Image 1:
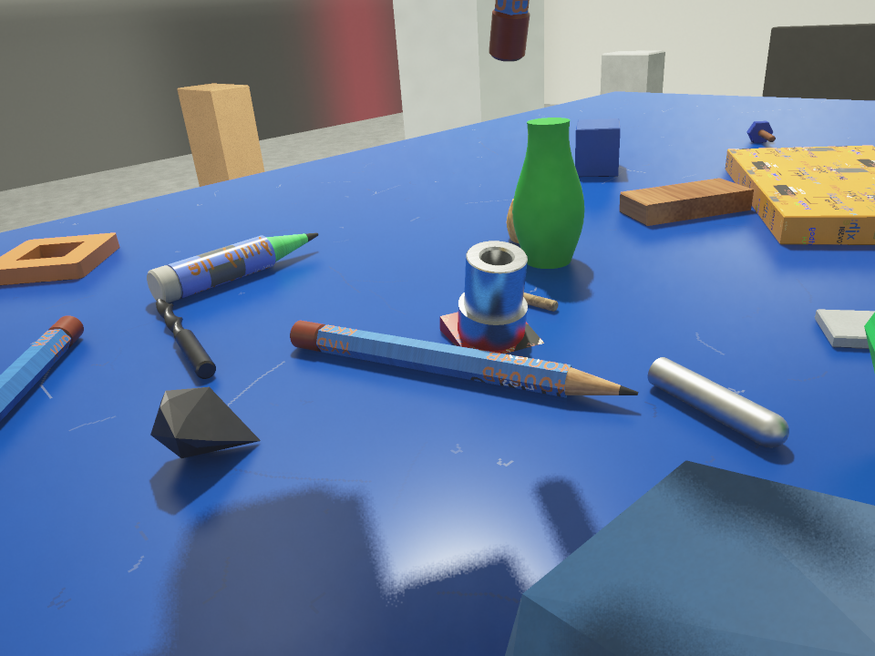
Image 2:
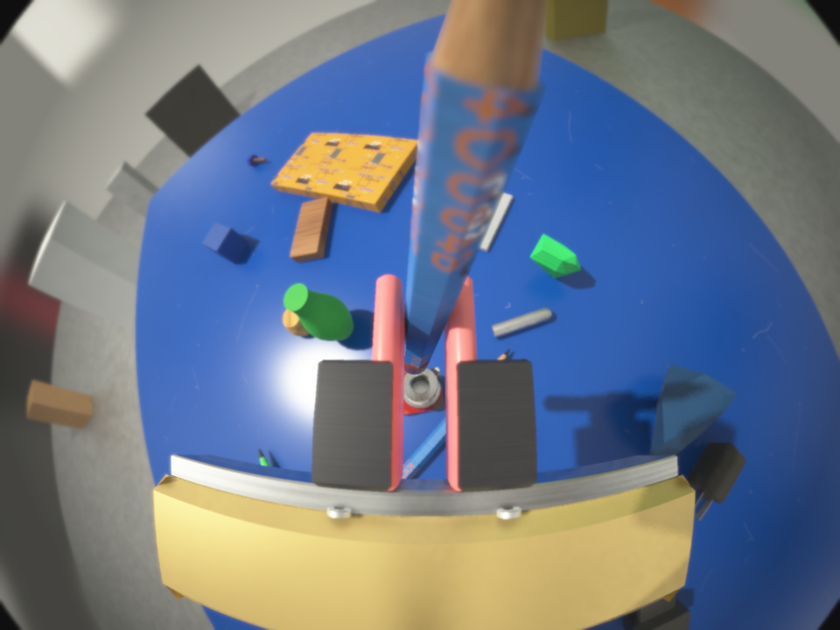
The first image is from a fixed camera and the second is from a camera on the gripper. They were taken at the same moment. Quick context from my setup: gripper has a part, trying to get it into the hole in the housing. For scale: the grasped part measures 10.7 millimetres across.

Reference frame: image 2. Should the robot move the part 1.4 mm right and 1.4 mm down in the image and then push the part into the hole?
Not yet. That move goes the wrong way. Swing the part's rear end 5° left, pivoting on its leading end. Move the part 1.4 mm right and 1.4 mm up in the image. Then slide it straight in.
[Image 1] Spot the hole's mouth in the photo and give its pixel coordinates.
(496, 255)
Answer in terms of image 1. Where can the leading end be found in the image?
(506, 56)
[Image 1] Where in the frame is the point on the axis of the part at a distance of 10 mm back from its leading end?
(510, 20)
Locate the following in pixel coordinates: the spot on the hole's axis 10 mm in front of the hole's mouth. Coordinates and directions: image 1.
(498, 231)
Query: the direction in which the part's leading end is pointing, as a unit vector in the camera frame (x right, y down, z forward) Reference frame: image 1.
[-0.04, 0.74, 0.67]
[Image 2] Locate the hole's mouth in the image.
(420, 384)
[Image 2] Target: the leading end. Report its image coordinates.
(414, 361)
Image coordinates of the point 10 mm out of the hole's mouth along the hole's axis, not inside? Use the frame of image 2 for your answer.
(419, 381)
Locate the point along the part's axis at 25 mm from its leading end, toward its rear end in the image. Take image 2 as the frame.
(418, 344)
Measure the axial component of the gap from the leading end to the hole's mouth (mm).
68.2
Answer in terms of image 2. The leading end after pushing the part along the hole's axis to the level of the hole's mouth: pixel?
(417, 386)
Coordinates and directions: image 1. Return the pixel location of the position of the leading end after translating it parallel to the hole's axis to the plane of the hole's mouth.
(491, 254)
